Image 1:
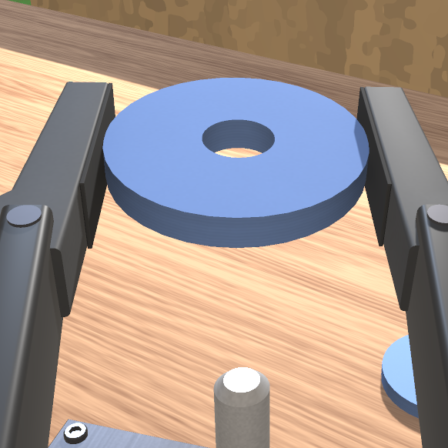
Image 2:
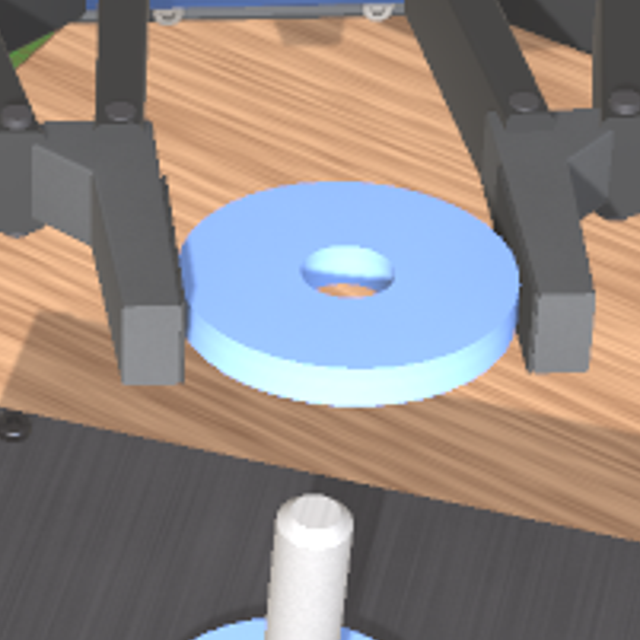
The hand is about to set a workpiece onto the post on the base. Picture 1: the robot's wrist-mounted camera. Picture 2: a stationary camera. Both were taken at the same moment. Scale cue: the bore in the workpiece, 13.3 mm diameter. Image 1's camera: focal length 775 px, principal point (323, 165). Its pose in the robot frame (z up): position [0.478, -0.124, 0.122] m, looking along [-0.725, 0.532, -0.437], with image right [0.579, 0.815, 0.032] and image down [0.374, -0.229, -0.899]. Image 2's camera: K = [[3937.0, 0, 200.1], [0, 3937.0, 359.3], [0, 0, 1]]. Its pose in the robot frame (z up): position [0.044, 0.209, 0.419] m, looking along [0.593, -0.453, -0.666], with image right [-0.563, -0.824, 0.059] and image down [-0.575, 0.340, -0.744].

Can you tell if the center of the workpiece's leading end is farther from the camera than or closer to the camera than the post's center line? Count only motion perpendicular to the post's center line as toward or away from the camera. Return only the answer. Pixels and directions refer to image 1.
farther
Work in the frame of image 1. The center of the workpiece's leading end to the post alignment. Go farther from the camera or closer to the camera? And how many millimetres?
closer, 6.3 mm
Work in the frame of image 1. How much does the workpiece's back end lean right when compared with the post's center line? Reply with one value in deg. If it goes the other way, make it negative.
1
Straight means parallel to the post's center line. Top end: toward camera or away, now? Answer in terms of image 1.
toward
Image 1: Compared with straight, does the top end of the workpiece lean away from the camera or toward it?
toward
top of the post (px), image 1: (241, 379)
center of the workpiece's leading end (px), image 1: (238, 166)
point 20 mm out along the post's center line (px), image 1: (240, 299)
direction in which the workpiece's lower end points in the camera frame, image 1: [-0.07, 0.83, 0.55]
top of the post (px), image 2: (315, 512)
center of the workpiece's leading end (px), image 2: (346, 309)
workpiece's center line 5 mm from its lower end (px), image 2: (347, 280)
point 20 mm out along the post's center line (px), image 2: (326, 413)
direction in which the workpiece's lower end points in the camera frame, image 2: [-0.02, 0.83, 0.56]
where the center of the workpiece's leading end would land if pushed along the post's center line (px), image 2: (320, 541)
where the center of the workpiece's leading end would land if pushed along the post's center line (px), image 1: (241, 359)
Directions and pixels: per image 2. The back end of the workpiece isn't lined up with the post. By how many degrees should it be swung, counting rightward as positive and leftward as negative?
+3°
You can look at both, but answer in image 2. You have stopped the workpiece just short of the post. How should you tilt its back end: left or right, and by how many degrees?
Right, 3°
